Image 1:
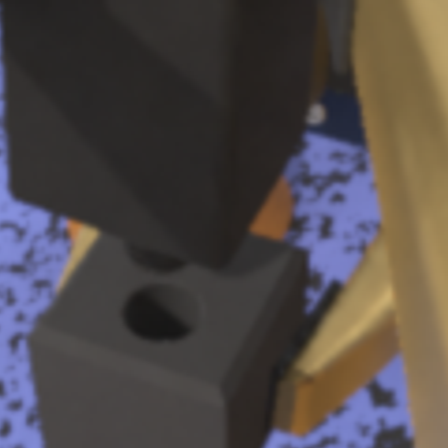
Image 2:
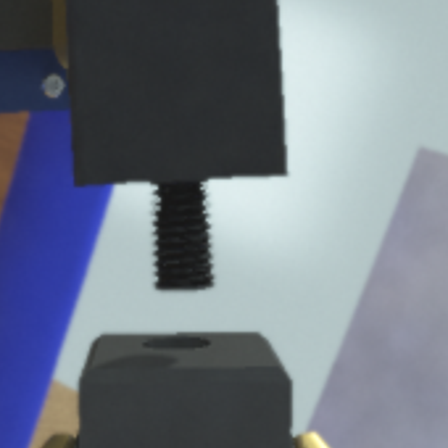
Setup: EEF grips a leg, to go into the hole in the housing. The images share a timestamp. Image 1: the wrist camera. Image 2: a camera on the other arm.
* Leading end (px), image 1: (160, 249)
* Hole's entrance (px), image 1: (163, 311)
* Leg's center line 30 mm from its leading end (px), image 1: (164, 37)
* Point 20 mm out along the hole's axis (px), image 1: (157, 184)
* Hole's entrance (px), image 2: (175, 342)
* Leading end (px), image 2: (184, 287)
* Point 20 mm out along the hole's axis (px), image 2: (174, 188)
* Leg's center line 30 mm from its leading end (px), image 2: (172, 50)
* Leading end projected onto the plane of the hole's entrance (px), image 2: (184, 345)
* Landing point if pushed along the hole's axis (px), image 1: (162, 294)

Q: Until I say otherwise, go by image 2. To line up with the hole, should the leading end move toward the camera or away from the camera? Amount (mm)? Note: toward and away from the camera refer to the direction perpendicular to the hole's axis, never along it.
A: Away, 2.2 mm

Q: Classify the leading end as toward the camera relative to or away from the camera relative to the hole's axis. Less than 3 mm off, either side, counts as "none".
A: none
